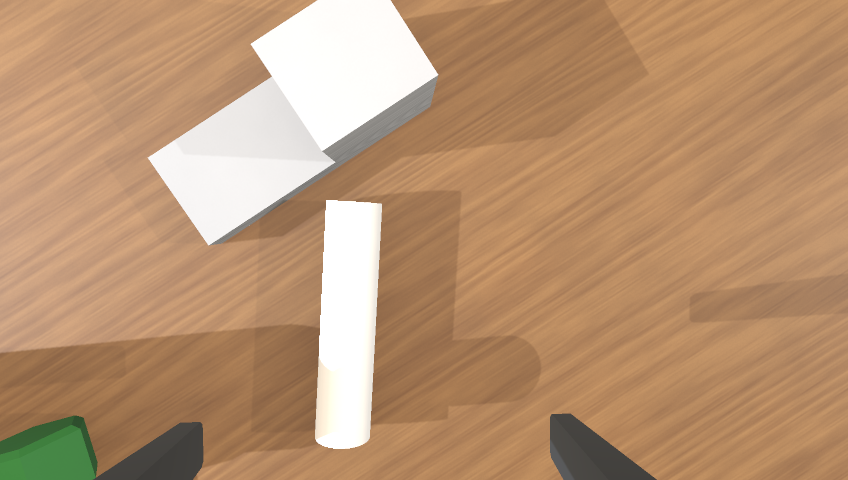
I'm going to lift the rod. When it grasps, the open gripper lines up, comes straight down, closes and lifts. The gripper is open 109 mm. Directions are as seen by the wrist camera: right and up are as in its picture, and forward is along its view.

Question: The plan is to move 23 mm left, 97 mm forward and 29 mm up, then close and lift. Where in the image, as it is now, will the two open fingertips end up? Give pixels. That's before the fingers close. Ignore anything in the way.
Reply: (243, 307) and (458, 304)

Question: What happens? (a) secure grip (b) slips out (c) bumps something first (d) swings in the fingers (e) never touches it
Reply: a

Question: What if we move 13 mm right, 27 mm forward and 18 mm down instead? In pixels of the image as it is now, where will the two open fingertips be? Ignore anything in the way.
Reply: (270, 462) and (565, 454)

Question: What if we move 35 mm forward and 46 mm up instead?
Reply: (244, 284) and (527, 281)

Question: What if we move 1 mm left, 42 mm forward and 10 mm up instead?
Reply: (248, 372) and (521, 367)
